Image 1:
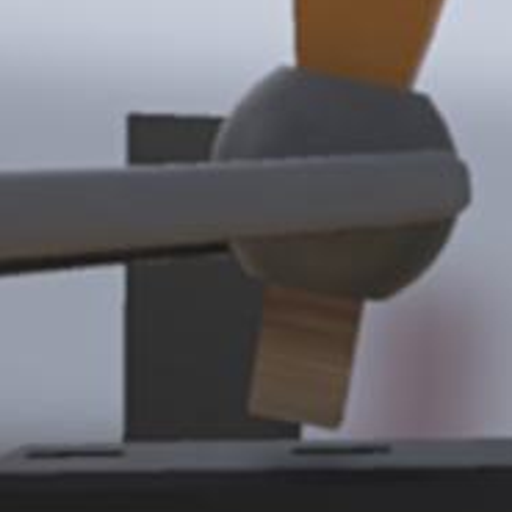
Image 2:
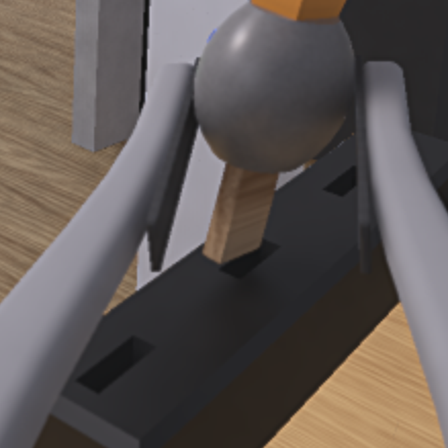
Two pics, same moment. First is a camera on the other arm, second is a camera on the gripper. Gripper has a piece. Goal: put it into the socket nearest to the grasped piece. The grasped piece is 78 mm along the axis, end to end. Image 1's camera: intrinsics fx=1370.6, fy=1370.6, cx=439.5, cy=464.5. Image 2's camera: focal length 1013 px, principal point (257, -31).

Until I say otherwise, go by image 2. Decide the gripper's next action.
Tilt the piece's rear end 12° to the left and 8° toward the viewer, pivoting on its tip. Move the piece 3 mm to the right and 4 mm away from the viewer. Then guide it straight in.
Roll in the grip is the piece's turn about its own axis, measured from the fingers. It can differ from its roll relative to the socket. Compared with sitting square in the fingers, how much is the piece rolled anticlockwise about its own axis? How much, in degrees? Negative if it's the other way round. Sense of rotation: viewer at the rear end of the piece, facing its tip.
-30
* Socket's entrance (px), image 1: (341, 450)
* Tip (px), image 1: (295, 418)
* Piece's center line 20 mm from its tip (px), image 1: (331, 214)
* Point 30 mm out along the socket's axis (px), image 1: (330, 133)
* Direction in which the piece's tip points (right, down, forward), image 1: [-0.20, 0.94, 0.27]
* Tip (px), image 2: (231, 251)
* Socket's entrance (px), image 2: (250, 257)
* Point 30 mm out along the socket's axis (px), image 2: (259, 45)
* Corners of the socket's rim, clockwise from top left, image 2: (217, 269), (259, 237), (281, 246), (240, 279)
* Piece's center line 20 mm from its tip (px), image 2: (270, 104)
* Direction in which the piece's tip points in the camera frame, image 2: [-0.25, 0.96, 0.16]
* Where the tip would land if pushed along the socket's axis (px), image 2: (230, 272)
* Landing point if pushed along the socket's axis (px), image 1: (296, 451)
